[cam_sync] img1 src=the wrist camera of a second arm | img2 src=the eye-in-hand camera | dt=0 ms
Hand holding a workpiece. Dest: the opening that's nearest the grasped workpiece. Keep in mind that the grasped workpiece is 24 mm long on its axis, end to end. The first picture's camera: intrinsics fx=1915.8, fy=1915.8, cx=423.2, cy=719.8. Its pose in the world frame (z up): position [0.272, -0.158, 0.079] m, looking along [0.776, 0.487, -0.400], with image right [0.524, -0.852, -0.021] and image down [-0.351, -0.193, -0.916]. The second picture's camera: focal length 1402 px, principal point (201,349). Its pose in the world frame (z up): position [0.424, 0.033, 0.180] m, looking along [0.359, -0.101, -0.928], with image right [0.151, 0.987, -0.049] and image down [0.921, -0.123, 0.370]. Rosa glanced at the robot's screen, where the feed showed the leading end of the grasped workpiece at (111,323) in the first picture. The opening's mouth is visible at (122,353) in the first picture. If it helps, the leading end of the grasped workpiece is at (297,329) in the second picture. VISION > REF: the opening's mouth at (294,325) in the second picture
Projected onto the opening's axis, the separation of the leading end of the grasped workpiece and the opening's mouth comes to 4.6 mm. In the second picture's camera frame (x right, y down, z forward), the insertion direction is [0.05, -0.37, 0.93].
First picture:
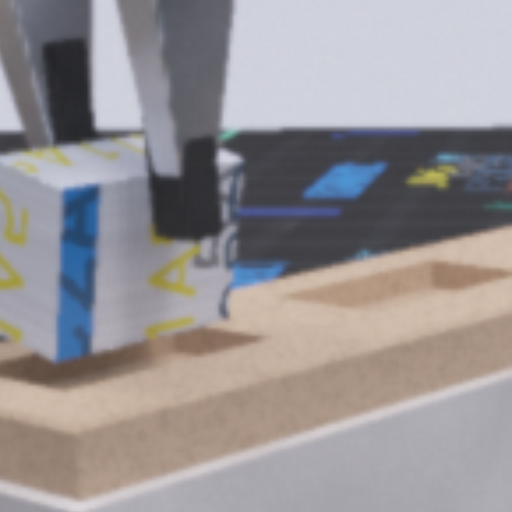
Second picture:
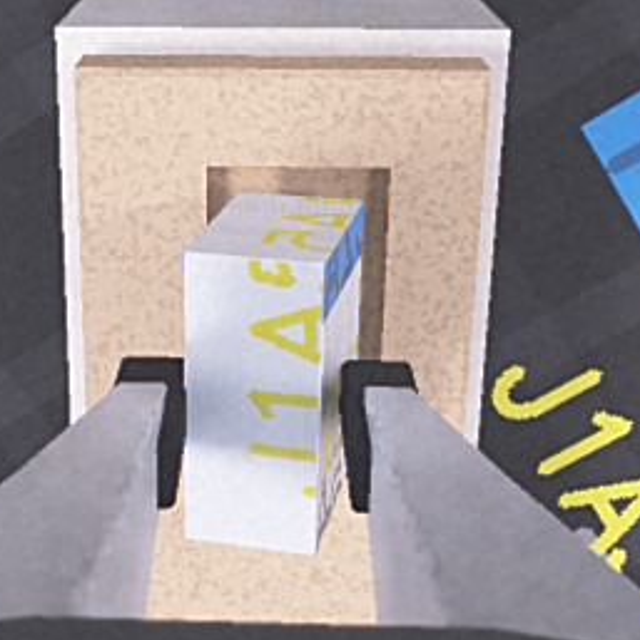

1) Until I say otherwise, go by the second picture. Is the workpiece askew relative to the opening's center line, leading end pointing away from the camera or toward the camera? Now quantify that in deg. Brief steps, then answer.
Leading end at (297,329)
20 mm back along its center line: (260,392)
If it were straight, that would be at (300,395)
The difference has a component of 2.7 px toward the camera
At about 8.52 px/mm, that's 2.7 / 8.52 = 0.3 mm
Its tail end leans asin(0.3 / 20) = 1° that way, so its leading end points away from the camera
Final answer: away, 1°
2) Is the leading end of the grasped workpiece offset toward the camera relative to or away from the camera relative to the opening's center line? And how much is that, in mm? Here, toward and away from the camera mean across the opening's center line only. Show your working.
The second picture: leading end at (297,329), opening at (294,325)
The first picture: leading end at (111,323), opening at (122,353)
Let g be the gap along the axis, d the offset away from the second picture's camera, and s the offset to the right in the second picture
s ≈ 0.4 mm
In the second picture it looks 0.4 mm out along the axis: 0.35 g + 0.94 d = 0.4
In the first picture it looks 4.3 mm out along the axis: 0.98 g + 0.15 d + 0.15 s = 4.3
Solving: g = 4.5 mm, d = -1.3 mm
Final answer: toward, 1.3 mm
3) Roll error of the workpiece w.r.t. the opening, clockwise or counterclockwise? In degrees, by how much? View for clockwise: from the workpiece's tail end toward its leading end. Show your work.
Across its leading end, its midline runs from (238,324) to (358,335)
Matched to the opening, that would run from (238,324) to (358,335)
So it's rolled about 0°
Final answer: 0°
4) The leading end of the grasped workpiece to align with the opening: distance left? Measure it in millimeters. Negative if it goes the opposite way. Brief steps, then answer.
Leading end at (297,329), opening at (294,325)
Gap along the axis ≈ 4.6 mm
Pushed straight in, it lands at (297,316)
Its miss has a component of 2.9 px right
Scale that way ≈ 8.12 px/mm
Offset = 2.9 / 8.12 = 0.4 mm
Final answer: +0.4
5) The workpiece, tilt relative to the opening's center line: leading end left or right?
right
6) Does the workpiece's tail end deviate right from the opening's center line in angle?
no
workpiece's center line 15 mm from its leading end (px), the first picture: (117,222)
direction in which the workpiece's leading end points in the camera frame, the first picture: [-0.14, 0.84, 0.52]
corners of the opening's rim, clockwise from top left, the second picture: (206,165), (391,167), (375,473), (206,470)
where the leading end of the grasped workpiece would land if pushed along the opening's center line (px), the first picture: (114,354)
